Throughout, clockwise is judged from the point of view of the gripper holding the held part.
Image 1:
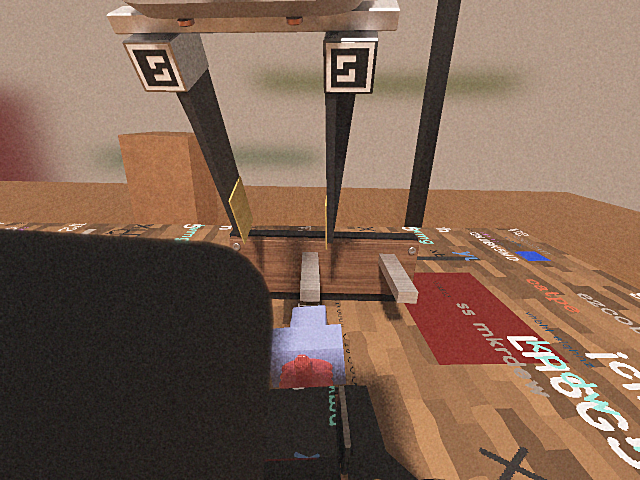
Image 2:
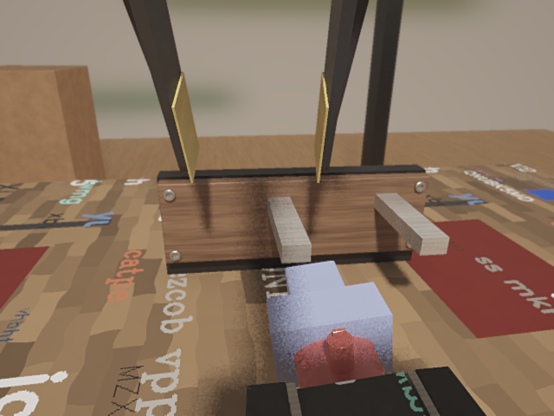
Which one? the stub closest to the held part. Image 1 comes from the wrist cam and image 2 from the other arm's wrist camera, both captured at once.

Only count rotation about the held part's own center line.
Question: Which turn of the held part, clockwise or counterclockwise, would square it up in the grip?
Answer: clockwise
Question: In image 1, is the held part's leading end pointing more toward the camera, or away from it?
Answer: away
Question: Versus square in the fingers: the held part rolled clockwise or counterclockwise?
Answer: counterclockwise
